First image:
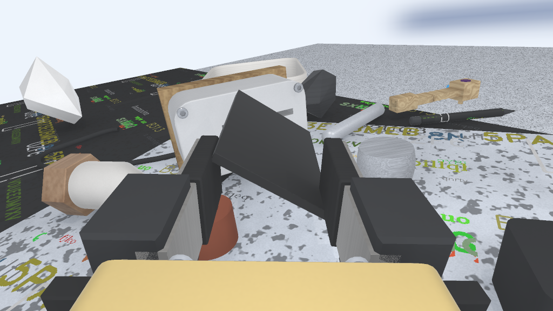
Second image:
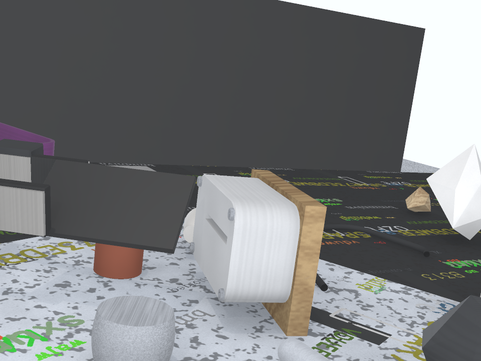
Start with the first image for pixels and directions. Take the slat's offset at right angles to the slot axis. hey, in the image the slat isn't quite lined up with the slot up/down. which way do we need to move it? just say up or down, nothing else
down
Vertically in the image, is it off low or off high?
High
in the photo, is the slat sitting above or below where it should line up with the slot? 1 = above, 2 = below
1
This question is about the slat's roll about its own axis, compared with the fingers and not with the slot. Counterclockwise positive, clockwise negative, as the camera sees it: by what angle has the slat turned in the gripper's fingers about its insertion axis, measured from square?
-31°
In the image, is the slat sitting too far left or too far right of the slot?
Right
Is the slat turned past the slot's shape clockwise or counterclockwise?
clockwise
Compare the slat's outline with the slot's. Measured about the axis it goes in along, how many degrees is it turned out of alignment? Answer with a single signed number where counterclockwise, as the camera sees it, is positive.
-38 degrees
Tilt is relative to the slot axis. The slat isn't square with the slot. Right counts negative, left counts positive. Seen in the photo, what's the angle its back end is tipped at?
24°
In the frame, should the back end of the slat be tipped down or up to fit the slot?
up
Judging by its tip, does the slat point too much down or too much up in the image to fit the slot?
up
